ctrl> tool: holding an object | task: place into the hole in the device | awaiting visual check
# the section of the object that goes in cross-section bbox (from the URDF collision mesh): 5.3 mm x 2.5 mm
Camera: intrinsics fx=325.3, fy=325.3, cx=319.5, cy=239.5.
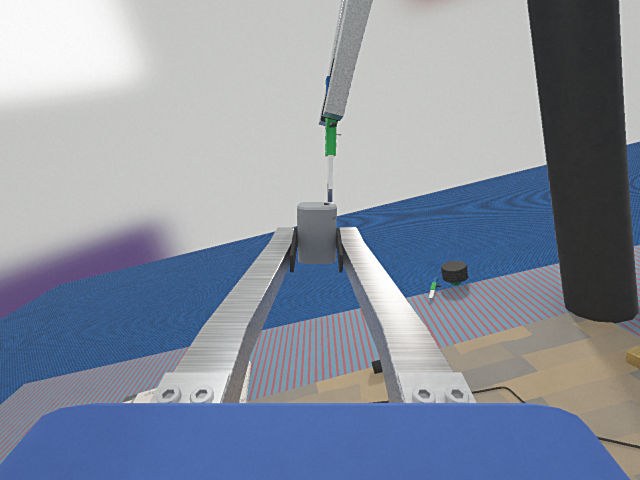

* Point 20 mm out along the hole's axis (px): (326, 167)
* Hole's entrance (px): (326, 203)
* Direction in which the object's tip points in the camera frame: [-0.01, 0.99, 0.13]
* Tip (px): (329, 202)

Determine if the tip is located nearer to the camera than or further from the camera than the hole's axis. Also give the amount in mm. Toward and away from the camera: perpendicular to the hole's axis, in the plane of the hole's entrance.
Unclear from this view: probably between 11 mm nearer and 1 mm further. A closer look or another angle would help.

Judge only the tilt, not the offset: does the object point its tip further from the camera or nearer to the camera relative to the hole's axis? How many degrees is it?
Nearer, 11°

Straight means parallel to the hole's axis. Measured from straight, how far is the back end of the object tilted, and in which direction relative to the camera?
11°, away from the camera

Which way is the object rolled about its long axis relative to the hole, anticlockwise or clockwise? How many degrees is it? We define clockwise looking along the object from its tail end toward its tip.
Can't tell exactly from this view: probably between 25° clockwise and 24° anticlockwise. A closer look or another angle would help.
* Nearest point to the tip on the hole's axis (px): (326, 201)
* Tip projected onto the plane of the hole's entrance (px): (329, 204)
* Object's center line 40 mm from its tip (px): (330, 127)
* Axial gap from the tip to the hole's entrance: 1 mm
